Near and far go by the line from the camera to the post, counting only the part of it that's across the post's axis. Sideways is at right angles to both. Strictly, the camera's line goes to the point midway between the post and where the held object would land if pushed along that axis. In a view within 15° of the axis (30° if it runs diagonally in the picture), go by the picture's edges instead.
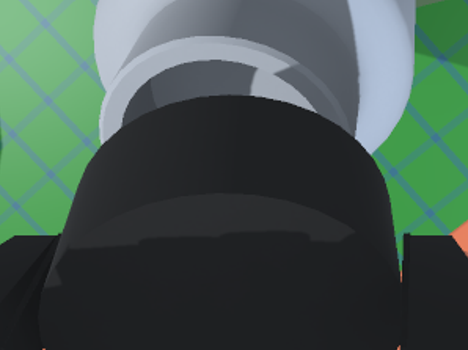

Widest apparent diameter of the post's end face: 247 px
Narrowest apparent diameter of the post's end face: 192 px
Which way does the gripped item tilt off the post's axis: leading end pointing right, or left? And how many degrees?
Left, 7°
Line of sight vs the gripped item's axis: 42°
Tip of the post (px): (226, 149)
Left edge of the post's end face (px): (104, 114)
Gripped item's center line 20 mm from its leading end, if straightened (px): (210, 317)
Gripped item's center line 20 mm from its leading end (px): (229, 319)
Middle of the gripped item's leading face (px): (237, 221)
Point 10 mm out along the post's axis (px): (213, 186)
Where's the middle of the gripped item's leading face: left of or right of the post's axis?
Right
